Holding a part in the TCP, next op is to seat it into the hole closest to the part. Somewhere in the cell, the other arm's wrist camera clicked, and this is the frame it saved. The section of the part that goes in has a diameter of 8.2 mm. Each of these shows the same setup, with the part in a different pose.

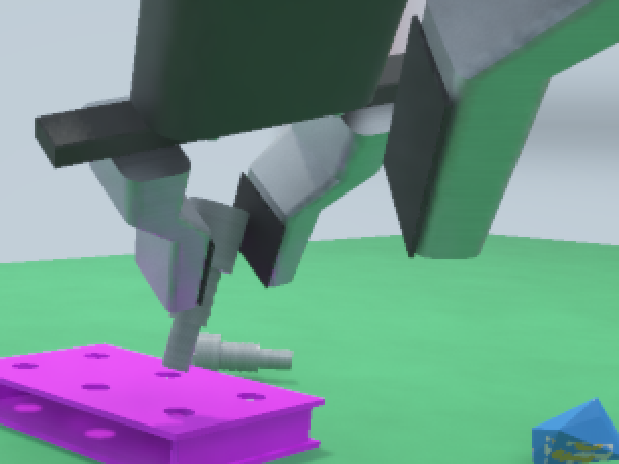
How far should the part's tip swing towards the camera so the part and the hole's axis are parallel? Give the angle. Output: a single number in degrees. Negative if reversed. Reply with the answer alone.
-8

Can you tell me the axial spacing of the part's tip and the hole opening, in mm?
13 mm

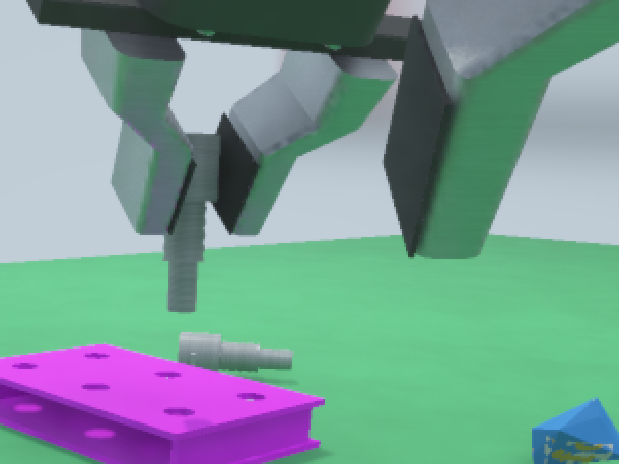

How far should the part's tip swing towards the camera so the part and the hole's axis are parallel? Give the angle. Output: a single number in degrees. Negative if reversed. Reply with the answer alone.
-2

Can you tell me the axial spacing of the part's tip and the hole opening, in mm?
29 mm

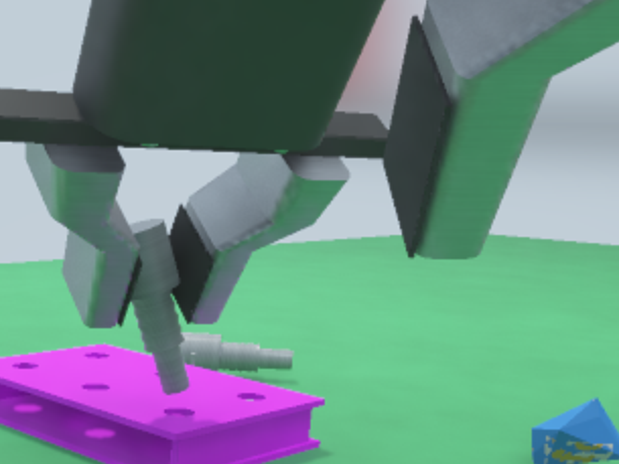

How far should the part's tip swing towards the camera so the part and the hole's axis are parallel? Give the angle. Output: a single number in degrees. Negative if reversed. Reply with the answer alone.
6

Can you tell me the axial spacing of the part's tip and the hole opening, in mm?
7 mm

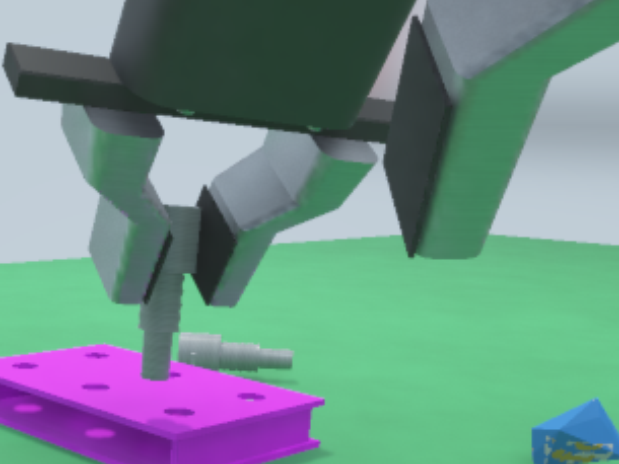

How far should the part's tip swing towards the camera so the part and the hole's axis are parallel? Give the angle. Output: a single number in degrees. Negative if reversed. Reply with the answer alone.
-2

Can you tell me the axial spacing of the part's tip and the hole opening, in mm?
11 mm
